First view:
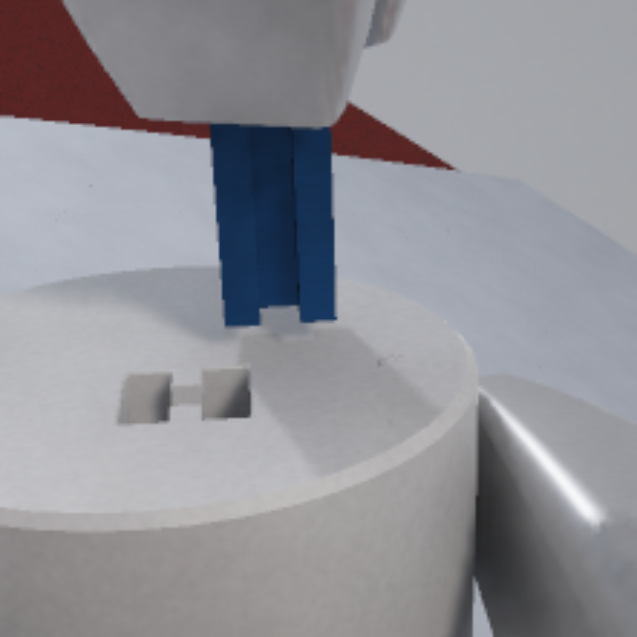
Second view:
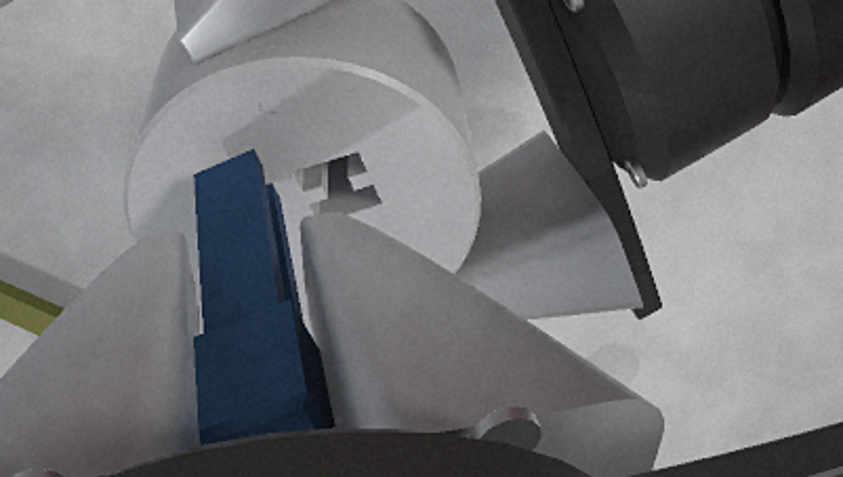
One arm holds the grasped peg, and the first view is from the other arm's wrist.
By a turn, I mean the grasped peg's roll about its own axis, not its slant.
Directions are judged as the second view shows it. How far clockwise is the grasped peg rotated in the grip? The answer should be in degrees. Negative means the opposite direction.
-19
